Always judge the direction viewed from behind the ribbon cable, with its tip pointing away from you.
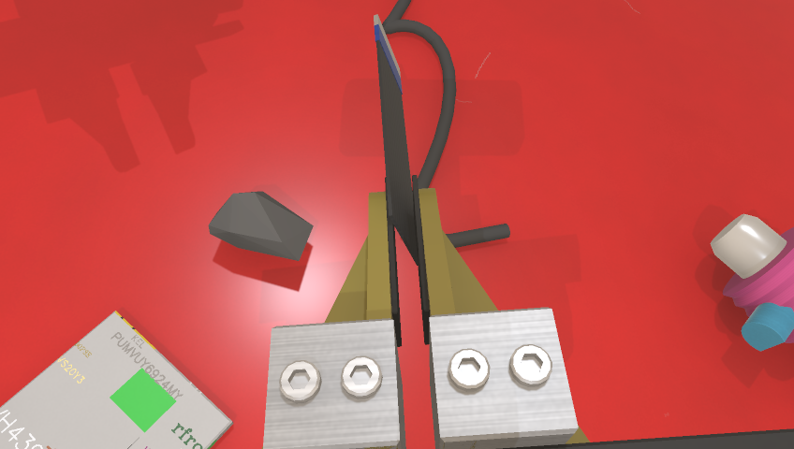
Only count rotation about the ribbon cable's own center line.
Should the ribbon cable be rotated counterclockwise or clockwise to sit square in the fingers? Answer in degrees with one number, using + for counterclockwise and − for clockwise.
-15
